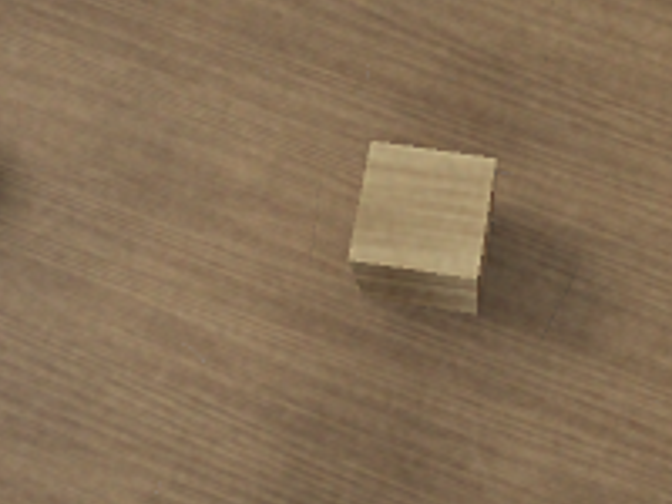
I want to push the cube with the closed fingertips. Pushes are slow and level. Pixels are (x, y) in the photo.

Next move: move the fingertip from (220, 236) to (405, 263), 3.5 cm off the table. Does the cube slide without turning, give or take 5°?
No.
